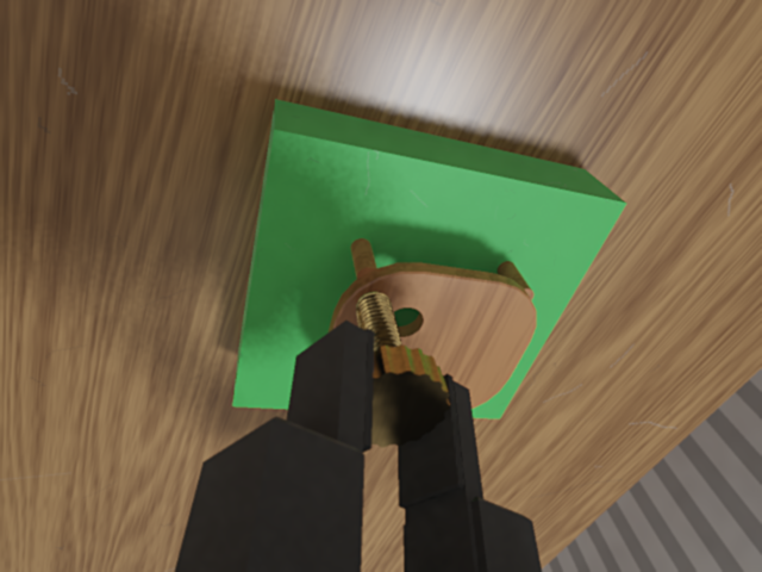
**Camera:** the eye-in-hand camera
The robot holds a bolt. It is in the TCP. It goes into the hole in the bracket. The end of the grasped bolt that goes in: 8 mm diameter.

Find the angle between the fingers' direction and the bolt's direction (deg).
14
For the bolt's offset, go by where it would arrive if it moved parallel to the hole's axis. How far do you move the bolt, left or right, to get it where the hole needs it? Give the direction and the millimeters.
5.7 mm right
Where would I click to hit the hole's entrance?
(404, 322)
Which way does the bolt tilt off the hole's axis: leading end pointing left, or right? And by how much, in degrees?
1 deg right
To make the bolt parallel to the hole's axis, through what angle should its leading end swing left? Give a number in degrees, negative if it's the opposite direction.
1
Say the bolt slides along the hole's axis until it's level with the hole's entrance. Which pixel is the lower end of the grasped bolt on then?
(372, 300)
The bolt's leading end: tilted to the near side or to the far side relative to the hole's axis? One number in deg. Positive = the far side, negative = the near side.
1
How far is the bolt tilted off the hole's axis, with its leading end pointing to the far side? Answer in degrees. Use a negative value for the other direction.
1
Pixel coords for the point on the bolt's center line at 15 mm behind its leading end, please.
(383, 352)
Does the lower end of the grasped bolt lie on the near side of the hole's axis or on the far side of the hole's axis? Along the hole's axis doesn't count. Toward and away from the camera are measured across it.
Near side
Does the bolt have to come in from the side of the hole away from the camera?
No
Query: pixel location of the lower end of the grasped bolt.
(373, 305)
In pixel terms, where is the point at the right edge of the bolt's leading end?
(390, 301)
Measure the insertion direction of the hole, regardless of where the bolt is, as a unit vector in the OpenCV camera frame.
[-0.17, -0.58, 0.80]
